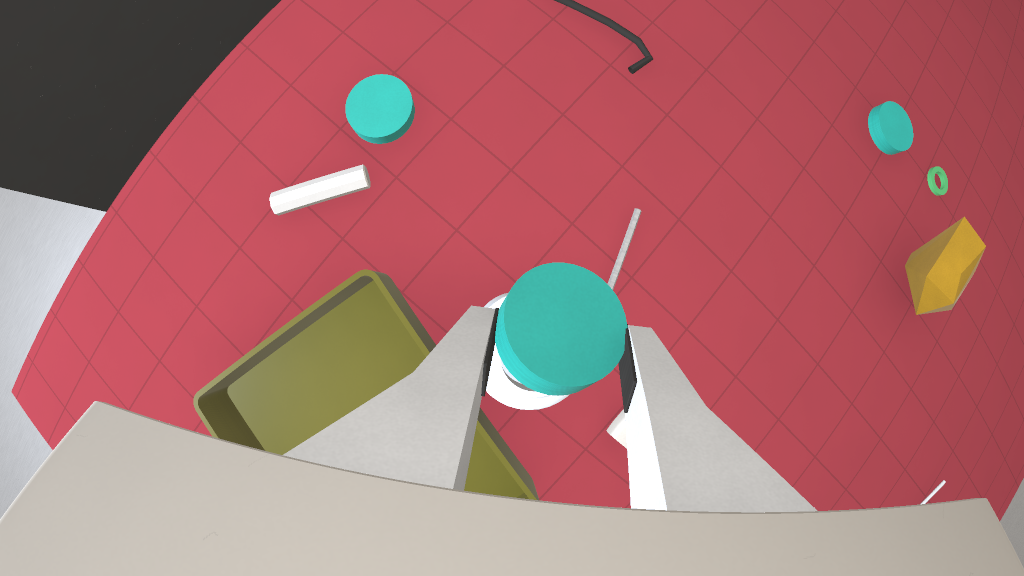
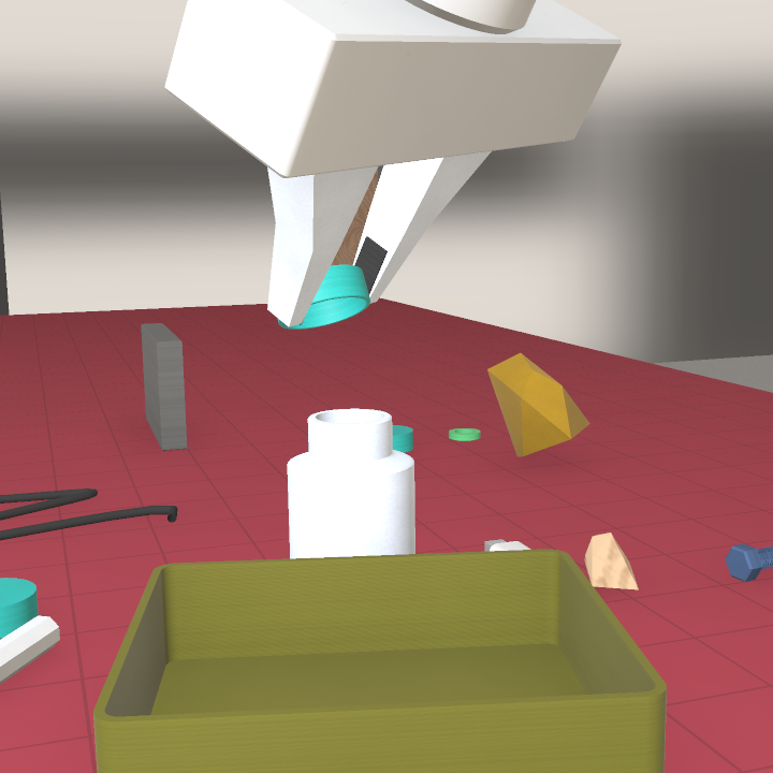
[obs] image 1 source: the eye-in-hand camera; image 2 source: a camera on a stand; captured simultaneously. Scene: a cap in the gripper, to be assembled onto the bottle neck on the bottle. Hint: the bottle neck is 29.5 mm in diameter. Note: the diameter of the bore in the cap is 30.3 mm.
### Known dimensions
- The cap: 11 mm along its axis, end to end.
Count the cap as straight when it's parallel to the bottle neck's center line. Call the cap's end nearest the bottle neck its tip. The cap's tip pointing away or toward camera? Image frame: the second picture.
toward
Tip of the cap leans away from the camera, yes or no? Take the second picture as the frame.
No
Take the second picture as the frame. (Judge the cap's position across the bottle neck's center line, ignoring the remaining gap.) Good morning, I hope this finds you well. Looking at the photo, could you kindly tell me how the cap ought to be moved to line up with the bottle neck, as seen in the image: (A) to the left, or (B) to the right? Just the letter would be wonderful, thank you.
B
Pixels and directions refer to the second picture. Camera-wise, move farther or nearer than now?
Nearer
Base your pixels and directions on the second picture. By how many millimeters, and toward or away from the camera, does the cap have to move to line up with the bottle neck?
6.0 mm toward the camera.
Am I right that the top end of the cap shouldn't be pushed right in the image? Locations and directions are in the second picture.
No
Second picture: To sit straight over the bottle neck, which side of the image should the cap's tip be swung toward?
Left
